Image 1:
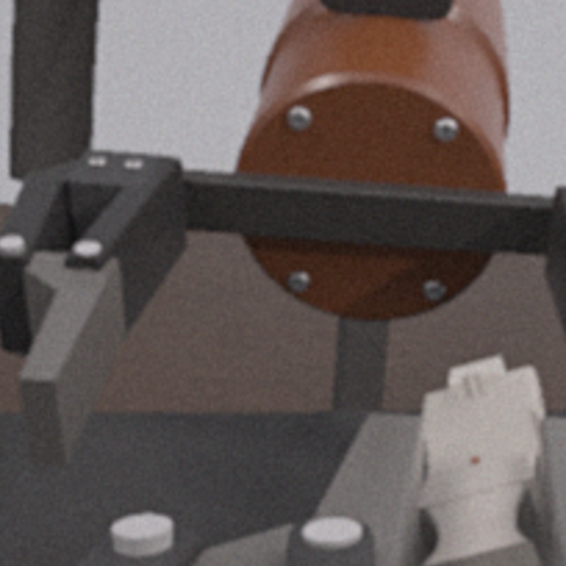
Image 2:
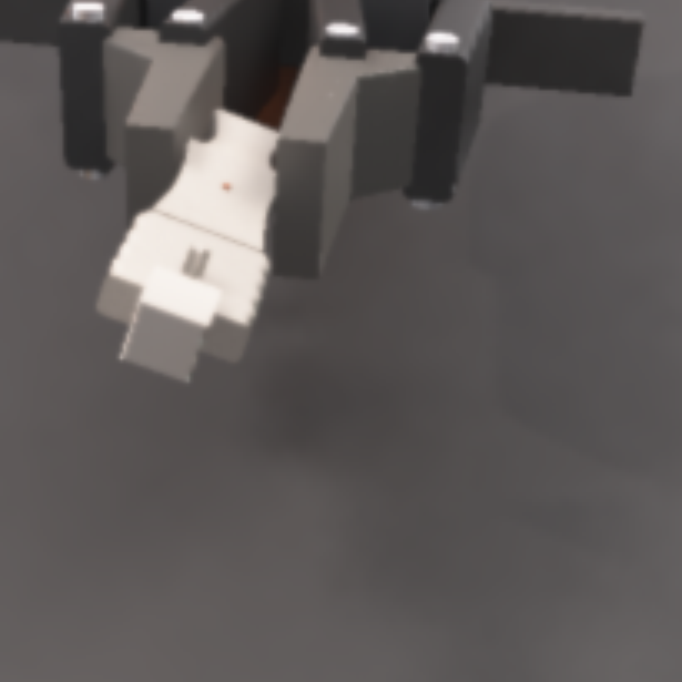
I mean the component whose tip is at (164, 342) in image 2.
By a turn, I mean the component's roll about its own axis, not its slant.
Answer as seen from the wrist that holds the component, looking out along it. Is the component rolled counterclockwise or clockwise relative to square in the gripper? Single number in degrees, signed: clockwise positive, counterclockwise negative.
-17
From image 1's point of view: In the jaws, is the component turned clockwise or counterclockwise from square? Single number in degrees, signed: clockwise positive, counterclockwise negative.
-17
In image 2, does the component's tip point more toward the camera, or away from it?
Toward
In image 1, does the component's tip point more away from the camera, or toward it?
Away
